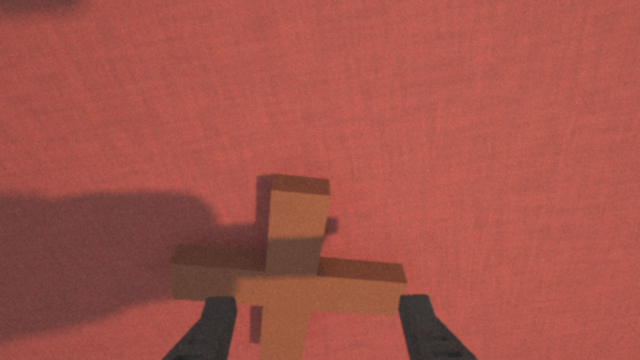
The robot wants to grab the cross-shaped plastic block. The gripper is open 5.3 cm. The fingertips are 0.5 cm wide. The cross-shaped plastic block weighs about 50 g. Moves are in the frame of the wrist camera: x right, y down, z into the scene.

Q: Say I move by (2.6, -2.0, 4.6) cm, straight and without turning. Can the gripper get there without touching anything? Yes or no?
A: No

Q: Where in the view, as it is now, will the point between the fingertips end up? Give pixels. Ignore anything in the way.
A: (374, 224)

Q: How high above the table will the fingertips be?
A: 0.0 cm

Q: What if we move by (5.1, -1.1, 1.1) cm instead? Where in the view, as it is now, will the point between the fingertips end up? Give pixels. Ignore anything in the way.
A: (459, 262)

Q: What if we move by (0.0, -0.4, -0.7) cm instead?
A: (317, 299)

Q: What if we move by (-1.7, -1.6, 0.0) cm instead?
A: (267, 253)

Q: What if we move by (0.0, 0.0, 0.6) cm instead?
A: (318, 297)
